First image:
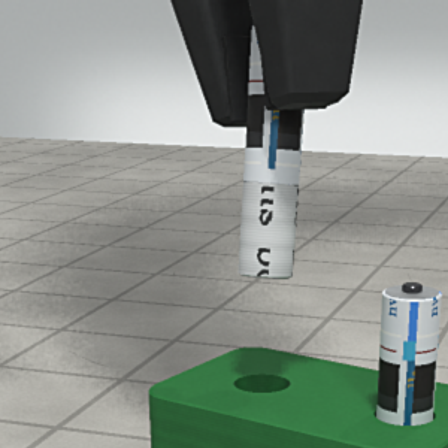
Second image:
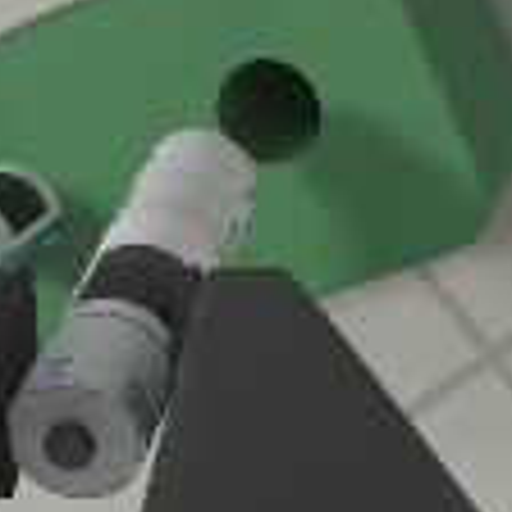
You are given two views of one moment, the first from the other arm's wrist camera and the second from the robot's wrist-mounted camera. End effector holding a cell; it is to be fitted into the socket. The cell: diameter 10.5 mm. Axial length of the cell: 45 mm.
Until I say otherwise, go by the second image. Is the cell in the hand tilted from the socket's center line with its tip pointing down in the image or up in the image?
up
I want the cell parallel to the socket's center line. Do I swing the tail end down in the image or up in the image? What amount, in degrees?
up, 8.2 degrees
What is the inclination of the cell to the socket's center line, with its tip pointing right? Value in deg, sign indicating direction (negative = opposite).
-6.1
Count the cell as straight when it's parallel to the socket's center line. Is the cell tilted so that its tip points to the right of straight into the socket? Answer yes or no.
no
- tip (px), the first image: [265, 276]
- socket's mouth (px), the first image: [262, 383]
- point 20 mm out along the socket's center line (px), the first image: [261, 284]
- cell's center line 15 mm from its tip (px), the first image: [270, 195]
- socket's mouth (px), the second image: [268, 112]
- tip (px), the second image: [201, 178]
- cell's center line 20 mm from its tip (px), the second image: [151, 282]
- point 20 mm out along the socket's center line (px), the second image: [206, 167]
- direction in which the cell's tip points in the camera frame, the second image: [0.15, -0.42, 0.89]
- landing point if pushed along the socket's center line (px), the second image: [268, 118]
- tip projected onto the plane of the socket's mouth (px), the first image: [265, 382]
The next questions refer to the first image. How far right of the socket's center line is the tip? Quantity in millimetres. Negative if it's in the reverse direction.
1
